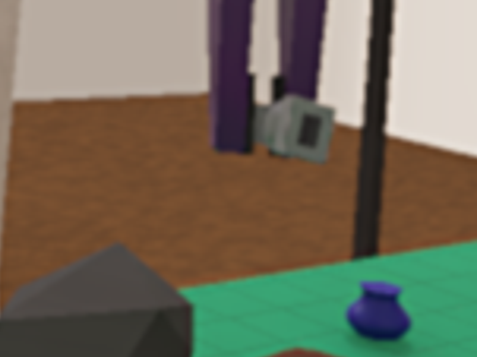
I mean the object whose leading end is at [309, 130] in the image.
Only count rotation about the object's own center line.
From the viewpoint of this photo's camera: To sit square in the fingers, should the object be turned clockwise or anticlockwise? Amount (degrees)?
10° anticlockwise
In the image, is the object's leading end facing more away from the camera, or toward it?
Toward
